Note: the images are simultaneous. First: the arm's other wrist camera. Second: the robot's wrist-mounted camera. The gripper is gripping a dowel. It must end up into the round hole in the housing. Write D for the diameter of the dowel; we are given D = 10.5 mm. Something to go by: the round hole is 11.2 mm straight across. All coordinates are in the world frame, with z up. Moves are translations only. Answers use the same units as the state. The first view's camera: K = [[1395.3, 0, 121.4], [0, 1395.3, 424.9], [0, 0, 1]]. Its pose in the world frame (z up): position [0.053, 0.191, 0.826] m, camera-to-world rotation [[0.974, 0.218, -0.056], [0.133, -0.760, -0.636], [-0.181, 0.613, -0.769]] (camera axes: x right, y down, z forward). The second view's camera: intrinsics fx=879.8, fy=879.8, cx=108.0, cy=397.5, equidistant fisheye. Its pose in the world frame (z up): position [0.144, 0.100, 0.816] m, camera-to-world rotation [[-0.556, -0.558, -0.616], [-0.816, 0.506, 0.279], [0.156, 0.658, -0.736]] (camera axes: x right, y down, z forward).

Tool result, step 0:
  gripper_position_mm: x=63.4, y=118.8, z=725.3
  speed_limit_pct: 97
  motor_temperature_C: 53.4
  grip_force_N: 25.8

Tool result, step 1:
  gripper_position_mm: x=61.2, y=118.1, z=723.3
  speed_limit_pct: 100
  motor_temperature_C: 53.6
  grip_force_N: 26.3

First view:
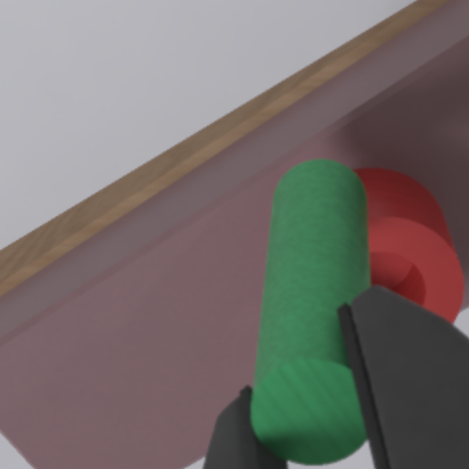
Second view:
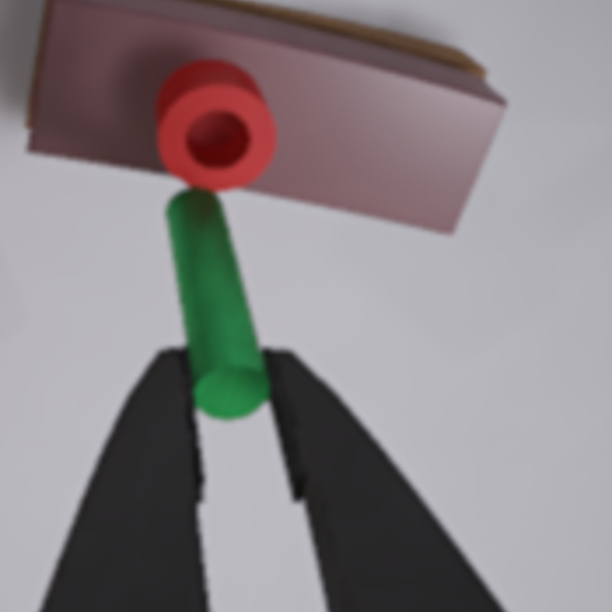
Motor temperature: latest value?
53.6 C
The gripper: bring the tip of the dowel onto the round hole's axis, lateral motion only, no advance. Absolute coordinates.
x=70.4, y=107.7, z=723.4
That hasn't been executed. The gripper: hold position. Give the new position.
x=61.2, y=118.1, z=723.3
